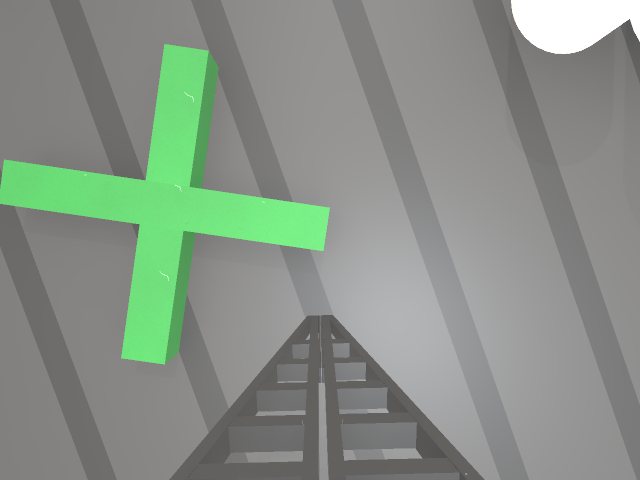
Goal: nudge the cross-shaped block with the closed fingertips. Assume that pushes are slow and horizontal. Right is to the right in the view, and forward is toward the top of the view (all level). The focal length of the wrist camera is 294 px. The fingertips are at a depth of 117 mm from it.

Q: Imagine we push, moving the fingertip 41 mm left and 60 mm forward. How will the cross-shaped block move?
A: It slides, and turns counterclockwise by about 25° (seen from above).
